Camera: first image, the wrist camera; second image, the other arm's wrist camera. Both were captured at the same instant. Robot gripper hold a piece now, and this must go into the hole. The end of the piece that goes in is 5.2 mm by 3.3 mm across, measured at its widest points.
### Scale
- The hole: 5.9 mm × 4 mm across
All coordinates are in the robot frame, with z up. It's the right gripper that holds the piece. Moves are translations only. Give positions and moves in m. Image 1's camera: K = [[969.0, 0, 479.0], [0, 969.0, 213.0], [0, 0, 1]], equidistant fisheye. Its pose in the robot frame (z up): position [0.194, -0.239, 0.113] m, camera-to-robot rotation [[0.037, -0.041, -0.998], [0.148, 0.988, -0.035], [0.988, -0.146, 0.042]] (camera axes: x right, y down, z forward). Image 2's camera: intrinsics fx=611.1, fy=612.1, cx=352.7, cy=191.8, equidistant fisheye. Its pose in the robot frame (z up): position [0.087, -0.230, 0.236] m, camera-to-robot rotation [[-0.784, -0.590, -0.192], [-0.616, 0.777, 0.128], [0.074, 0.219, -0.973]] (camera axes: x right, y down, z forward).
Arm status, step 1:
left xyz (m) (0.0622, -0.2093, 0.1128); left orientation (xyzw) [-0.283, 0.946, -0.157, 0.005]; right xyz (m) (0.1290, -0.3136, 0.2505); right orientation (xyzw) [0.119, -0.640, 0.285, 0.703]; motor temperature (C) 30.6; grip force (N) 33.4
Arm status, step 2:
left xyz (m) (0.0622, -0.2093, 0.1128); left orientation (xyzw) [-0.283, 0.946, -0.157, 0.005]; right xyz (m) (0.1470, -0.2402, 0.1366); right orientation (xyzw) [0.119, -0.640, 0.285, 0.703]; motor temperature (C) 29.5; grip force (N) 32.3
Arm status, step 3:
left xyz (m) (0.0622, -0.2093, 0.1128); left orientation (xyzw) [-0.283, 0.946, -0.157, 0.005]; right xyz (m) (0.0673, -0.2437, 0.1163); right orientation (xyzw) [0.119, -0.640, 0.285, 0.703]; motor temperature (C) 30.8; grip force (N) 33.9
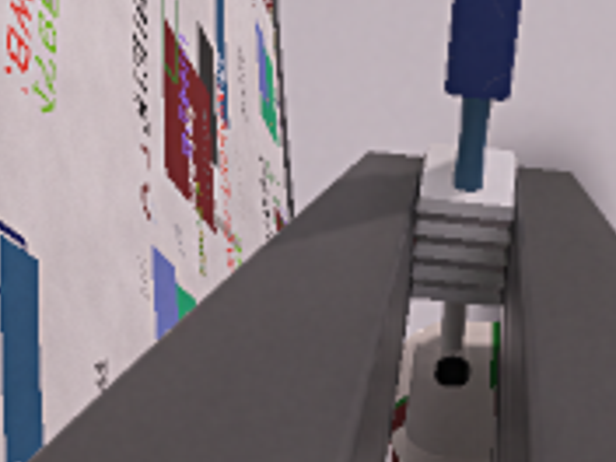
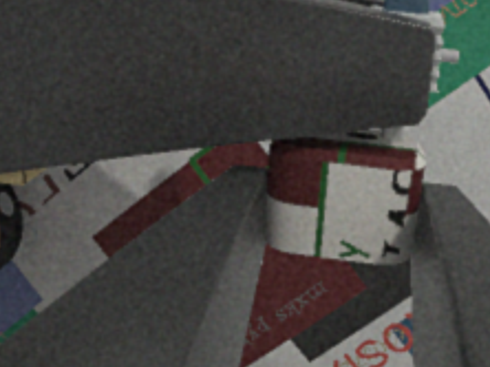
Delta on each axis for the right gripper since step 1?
(-0.0617, 0.0699, -0.1342)
